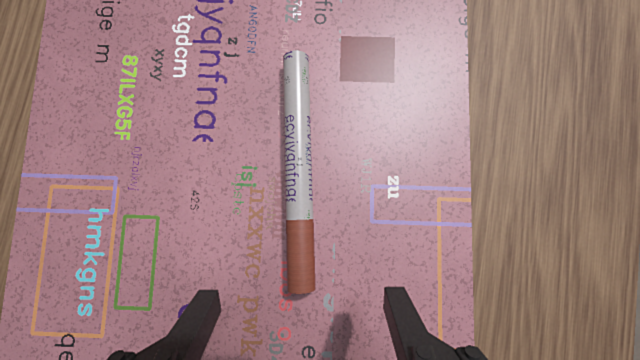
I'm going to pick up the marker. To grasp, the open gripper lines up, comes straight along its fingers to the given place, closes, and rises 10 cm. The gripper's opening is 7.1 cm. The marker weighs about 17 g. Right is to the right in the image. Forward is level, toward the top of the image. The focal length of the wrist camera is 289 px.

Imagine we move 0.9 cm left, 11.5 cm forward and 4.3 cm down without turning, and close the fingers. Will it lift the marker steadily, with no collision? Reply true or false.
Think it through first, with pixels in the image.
Open fingertips: (236, 88) and (350, 86)
Their height above the table: 0.6 cm
Way in: clear.
The fingers overlap it by 1.4 cm from their tips.
Width at the pads: 1.5 cm
Once gripped, the pads press on it head-on.
Weight: about 17 g
Center of mass: (298, 169)
The pads can hold that.
Answer: true
